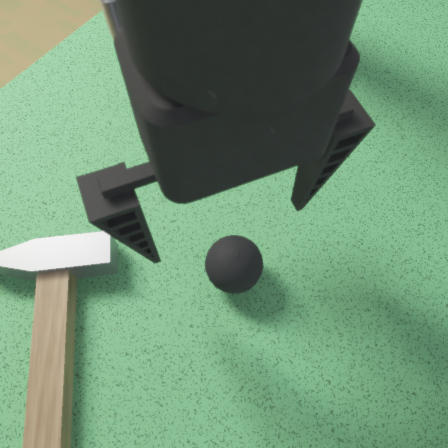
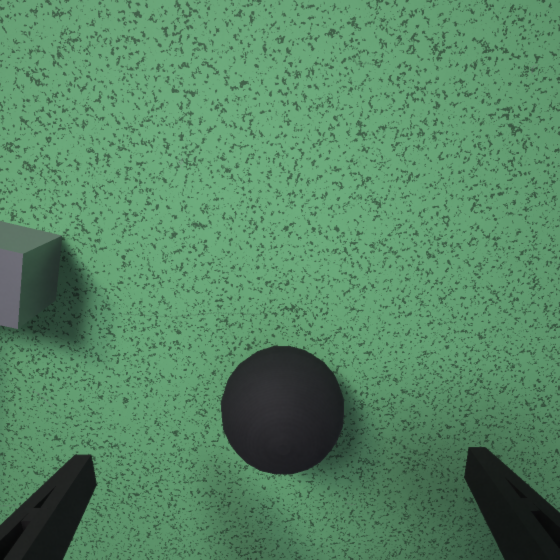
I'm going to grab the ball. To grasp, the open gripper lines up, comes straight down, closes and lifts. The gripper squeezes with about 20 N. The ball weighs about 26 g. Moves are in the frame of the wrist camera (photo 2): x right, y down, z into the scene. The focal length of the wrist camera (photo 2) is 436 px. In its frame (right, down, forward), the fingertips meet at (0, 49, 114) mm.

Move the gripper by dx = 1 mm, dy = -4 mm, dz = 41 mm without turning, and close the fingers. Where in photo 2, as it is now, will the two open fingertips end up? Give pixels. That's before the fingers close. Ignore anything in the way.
(145, 409) and (419, 404)

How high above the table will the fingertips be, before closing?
22 mm

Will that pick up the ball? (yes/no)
yes
